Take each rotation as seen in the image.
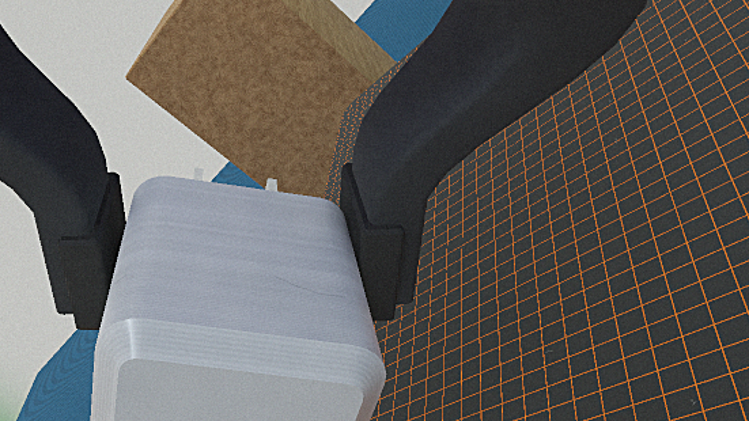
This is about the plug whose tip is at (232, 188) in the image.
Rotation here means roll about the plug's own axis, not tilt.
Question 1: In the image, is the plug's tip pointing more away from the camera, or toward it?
Away
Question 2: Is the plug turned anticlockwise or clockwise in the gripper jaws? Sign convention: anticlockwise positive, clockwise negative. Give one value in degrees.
-11
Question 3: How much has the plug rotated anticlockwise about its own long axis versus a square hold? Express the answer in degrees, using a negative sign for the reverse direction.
-11
